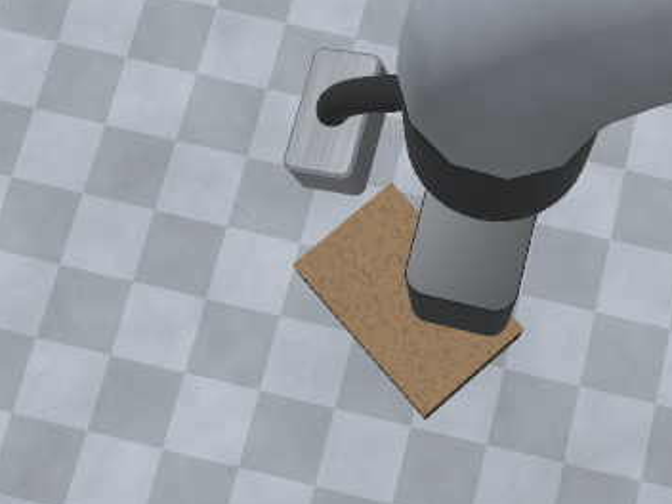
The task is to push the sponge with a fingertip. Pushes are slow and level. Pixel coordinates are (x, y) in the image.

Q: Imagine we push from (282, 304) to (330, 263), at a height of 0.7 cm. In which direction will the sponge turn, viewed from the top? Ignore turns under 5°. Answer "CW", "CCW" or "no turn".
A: CW
